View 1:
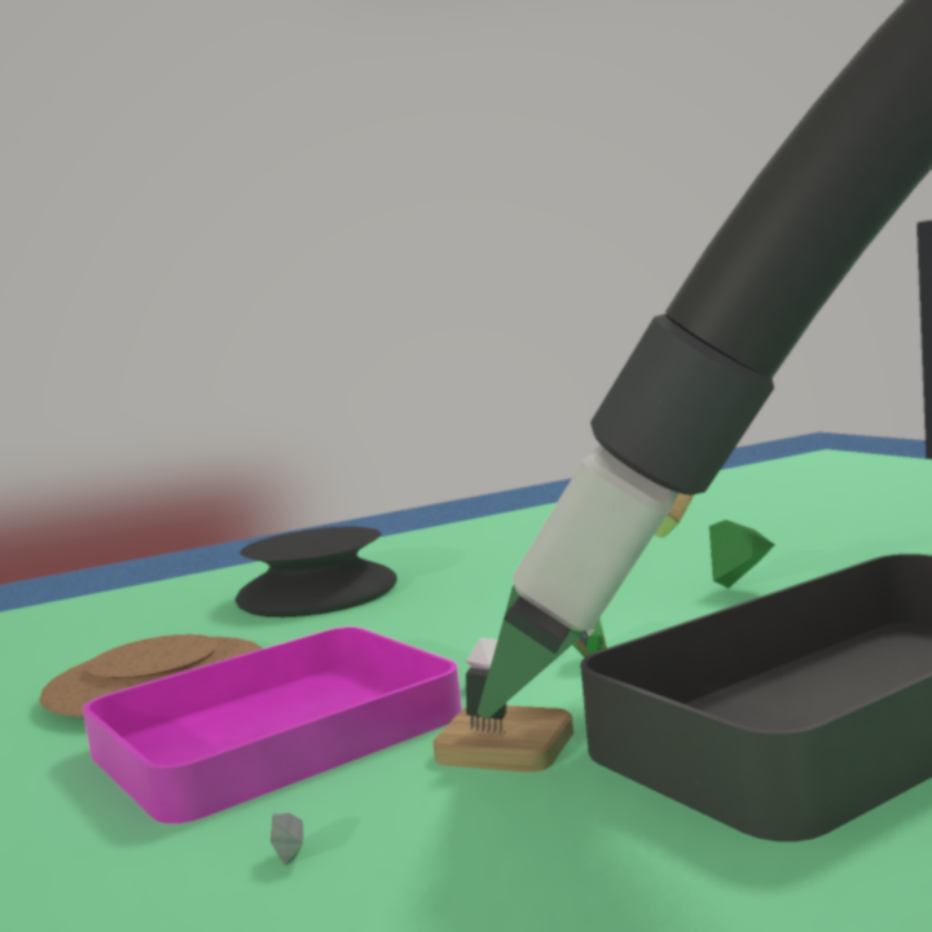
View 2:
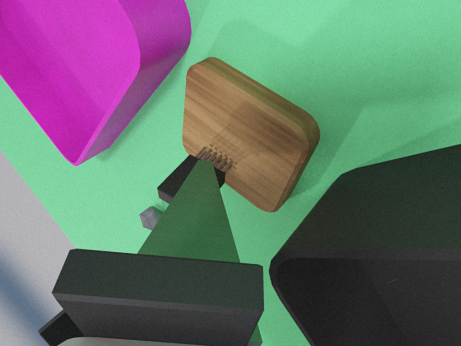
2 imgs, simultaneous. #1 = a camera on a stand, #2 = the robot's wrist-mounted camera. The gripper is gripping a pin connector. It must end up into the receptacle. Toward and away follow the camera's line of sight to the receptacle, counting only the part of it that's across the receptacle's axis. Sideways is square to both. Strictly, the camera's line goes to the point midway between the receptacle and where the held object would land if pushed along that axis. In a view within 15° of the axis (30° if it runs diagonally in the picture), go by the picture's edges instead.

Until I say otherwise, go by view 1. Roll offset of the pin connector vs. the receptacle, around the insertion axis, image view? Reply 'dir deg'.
ccw 5
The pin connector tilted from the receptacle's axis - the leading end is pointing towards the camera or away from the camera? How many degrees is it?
away, 6°
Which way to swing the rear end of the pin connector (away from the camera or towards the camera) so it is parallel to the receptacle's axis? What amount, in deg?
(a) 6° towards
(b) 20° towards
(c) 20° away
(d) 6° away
d
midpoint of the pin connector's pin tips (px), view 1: (486, 730)
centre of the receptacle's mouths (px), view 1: (489, 732)
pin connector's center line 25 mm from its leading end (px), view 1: (485, 677)
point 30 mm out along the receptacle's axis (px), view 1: (482, 665)
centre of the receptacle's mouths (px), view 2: (222, 156)
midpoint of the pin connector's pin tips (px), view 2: (218, 156)
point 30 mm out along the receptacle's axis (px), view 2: (167, 200)
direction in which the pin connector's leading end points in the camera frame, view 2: [0.53, -0.64, 0.56]
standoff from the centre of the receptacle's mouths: 1 mm
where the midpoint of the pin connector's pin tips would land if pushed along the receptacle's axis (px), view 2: (220, 154)
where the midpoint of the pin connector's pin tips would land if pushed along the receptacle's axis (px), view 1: (486, 732)
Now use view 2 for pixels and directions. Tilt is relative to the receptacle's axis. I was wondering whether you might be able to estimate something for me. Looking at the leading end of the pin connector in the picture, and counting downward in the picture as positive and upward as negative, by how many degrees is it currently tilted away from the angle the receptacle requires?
-8°
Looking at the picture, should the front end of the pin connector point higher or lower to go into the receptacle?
lower
